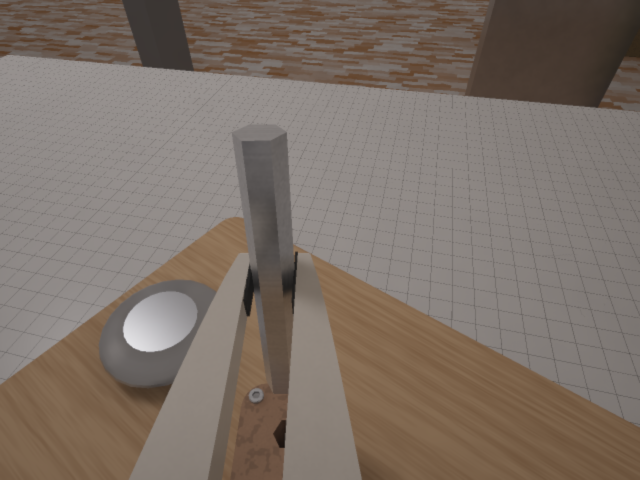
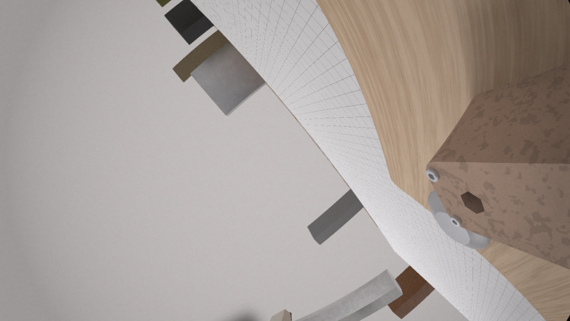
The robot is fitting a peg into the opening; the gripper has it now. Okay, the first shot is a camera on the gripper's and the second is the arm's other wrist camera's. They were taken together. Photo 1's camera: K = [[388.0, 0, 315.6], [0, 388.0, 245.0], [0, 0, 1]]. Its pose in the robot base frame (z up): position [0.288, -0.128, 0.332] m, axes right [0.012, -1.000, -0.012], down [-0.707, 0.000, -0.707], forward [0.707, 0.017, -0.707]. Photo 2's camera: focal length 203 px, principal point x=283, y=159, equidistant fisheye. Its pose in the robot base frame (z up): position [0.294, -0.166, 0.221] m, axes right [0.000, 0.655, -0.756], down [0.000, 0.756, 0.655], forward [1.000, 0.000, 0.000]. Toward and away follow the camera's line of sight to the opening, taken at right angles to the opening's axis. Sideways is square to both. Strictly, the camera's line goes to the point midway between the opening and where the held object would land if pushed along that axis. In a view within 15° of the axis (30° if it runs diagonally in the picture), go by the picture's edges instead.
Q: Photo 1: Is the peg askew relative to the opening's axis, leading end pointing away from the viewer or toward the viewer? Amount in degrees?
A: toward, 9°

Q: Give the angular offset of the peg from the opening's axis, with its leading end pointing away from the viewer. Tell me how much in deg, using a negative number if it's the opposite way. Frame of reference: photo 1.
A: -9

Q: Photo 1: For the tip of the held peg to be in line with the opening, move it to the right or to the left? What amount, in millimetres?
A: left, 1 mm

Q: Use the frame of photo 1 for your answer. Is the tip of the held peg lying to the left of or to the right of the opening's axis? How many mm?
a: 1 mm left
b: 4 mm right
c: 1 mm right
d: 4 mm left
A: c

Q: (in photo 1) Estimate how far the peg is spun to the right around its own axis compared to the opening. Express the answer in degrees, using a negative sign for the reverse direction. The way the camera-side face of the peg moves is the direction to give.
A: 0

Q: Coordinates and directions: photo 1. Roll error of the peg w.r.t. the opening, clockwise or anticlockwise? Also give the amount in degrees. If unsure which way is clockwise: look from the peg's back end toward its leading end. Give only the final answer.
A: 0°

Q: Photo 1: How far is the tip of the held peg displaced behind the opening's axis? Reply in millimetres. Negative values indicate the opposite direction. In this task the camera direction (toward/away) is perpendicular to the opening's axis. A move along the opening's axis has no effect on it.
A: 3

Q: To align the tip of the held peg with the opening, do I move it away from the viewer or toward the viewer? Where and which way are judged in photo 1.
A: toward

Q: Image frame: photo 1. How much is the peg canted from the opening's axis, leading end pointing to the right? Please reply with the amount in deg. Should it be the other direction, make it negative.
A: -2

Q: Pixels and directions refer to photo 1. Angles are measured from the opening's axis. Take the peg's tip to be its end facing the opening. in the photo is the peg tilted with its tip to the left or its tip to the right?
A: left
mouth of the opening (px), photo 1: x=288, y=433
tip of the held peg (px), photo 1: x=283, y=380
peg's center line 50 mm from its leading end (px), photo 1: x=270, y=246
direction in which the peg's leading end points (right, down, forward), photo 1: [0.01, 0.82, 0.58]
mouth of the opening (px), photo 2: x=472, y=203
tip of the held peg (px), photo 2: x=394, y=281
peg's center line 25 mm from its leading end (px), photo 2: x=329, y=319
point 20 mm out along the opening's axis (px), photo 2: x=436, y=250
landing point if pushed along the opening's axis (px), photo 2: x=465, y=200
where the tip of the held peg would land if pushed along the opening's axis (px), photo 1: x=290, y=425

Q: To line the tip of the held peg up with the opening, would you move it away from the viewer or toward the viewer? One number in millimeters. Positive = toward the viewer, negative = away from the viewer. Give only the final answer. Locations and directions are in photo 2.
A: 2

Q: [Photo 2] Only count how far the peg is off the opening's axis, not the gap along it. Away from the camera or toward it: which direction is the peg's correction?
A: Toward the camera.

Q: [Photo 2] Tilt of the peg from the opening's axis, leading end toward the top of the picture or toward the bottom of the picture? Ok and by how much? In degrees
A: down, 7°

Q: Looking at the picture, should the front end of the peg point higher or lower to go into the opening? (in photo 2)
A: higher
